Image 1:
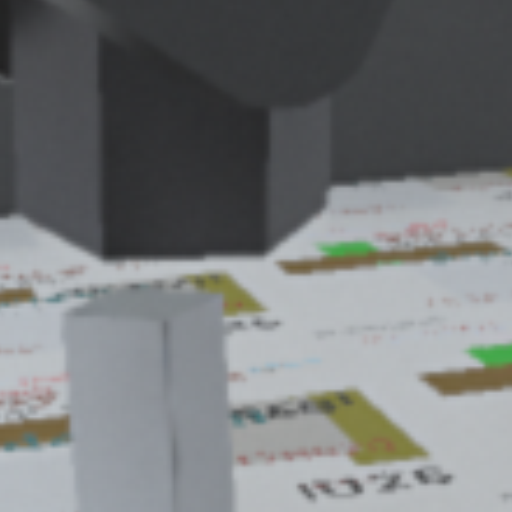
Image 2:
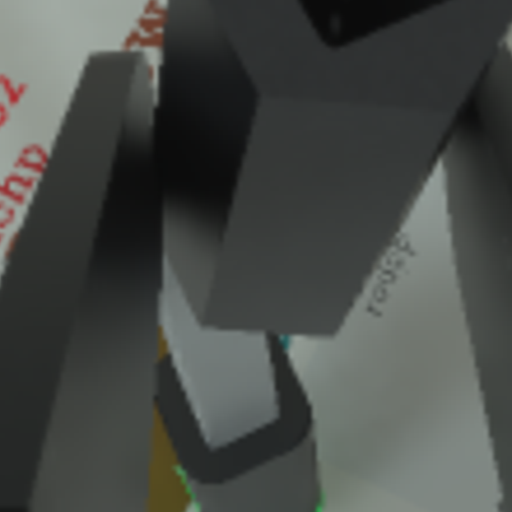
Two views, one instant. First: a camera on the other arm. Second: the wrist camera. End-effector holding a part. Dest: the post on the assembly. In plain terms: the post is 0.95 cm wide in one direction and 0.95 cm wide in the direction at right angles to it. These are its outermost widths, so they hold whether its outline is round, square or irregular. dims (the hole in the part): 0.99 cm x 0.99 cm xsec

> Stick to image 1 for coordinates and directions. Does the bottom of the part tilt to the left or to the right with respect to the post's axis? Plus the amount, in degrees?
Left, 3°
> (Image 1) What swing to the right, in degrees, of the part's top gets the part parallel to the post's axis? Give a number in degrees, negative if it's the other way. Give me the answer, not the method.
-3
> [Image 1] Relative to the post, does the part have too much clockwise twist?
No.
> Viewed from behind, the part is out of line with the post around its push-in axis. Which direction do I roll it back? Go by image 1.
Clockwise
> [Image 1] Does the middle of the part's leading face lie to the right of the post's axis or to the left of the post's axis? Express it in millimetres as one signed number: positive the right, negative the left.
2.8
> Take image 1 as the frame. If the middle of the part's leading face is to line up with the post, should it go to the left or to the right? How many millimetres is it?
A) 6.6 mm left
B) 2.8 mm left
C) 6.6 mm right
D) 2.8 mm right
B
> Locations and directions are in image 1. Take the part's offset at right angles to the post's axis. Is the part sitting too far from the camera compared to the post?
No
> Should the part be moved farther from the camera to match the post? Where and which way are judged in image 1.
Yes
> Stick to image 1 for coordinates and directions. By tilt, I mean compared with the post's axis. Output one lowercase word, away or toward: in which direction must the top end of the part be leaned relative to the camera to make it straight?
away
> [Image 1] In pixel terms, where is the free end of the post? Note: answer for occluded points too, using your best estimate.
(143, 303)
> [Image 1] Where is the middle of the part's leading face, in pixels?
(174, 214)
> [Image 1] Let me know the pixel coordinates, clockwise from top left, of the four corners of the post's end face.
(58, 314), (121, 287), (226, 293), (166, 321)
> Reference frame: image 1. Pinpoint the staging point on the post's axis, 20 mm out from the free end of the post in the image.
(125, 44)
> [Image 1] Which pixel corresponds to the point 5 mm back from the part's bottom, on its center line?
(174, 148)
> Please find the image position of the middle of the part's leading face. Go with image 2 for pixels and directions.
(271, 221)
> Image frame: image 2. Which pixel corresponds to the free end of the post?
(186, 230)
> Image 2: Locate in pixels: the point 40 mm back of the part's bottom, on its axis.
(337, 23)
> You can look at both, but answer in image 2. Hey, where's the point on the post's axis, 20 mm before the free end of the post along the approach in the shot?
(162, 141)
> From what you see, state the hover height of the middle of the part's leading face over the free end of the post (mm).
8.3 mm
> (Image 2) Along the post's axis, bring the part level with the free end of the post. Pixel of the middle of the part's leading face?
(276, 255)
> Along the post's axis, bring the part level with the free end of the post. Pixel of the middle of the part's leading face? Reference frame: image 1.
(181, 326)
